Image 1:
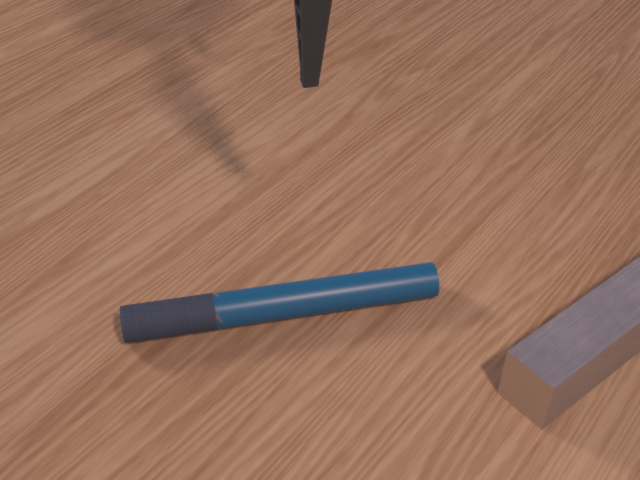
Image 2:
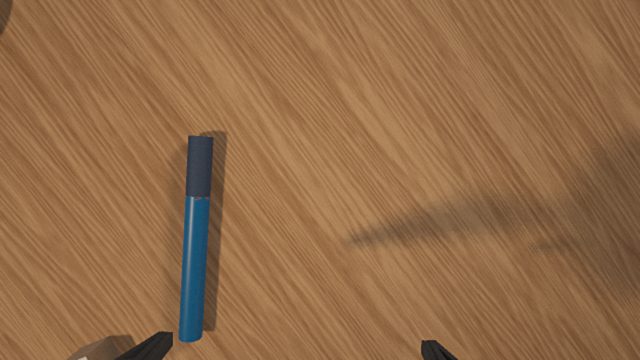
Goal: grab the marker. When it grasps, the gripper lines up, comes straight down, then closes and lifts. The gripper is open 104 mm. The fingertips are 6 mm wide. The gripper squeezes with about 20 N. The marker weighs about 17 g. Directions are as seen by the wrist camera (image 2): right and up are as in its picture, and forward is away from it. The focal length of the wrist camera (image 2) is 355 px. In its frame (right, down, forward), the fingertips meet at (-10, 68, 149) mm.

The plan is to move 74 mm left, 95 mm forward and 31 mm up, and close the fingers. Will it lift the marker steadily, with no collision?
Yes.

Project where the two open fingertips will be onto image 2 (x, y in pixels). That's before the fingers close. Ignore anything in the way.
(123, 231) and (274, 236)

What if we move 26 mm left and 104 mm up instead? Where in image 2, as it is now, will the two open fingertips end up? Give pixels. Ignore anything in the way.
(111, 90) and (358, 97)

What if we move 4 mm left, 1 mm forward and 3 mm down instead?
(165, 344) and (410, 352)

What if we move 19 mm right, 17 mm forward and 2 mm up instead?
(229, 318) and (451, 325)

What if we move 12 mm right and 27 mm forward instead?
(220, 314) and (429, 320)
